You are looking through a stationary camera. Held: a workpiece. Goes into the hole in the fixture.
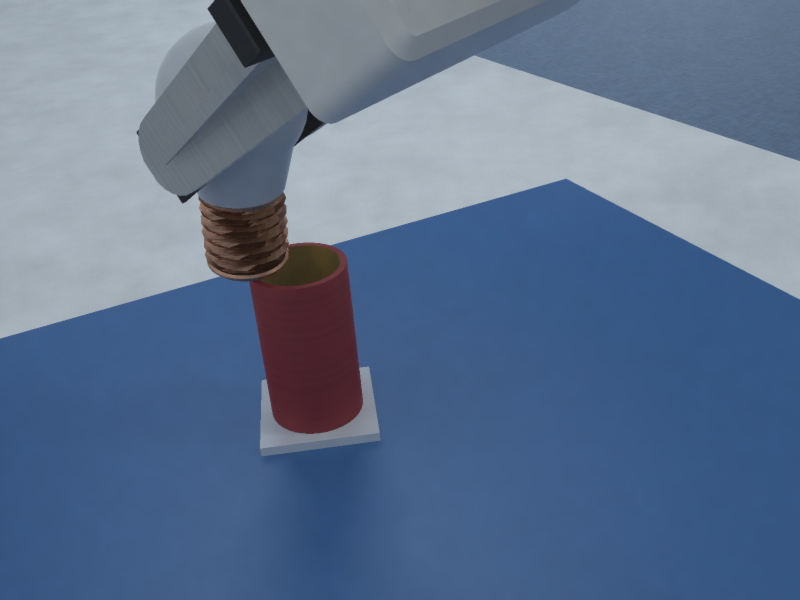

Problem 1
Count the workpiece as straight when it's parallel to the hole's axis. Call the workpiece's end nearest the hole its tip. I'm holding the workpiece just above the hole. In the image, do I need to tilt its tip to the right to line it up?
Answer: Yes
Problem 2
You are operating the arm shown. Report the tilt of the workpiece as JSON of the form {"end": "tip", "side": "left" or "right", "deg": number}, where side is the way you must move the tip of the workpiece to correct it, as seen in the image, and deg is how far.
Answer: {"end": "tip", "side": "right", "deg": 4}
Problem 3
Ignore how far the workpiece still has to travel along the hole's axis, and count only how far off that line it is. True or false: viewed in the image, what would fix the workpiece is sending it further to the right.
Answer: True
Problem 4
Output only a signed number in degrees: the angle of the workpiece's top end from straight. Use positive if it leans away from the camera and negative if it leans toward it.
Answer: -7
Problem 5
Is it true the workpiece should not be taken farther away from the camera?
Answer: Yes
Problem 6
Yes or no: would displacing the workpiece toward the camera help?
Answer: Yes
